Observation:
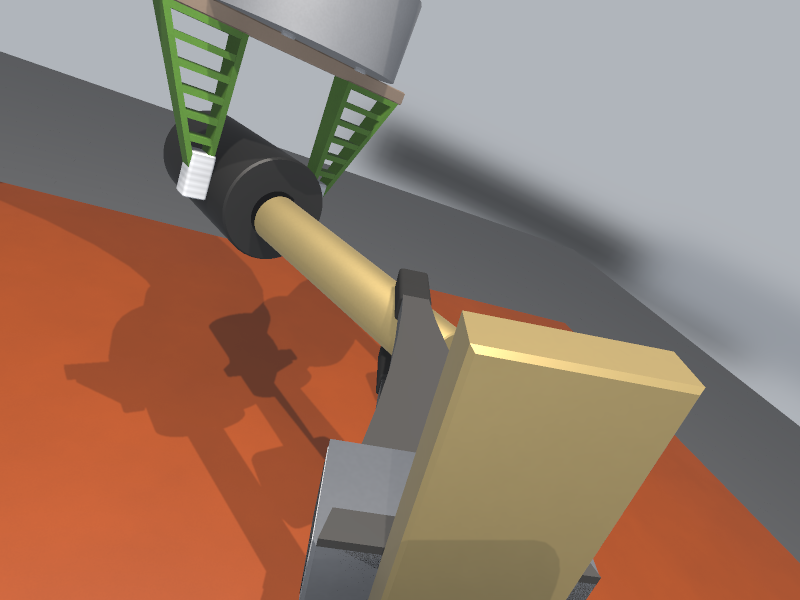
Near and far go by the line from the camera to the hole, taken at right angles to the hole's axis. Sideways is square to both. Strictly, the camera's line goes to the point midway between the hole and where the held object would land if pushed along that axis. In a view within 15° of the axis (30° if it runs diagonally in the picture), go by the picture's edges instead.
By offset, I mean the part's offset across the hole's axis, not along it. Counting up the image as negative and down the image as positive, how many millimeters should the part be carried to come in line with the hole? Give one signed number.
-0.7 mm
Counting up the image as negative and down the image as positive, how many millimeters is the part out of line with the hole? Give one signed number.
+0.7 mm
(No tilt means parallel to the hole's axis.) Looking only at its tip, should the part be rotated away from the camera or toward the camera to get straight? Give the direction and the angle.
Away from the camera, 6°
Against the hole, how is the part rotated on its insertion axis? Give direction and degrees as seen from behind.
Clockwise 5°
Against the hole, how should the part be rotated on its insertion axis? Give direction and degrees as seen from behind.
Anticlockwise 5°
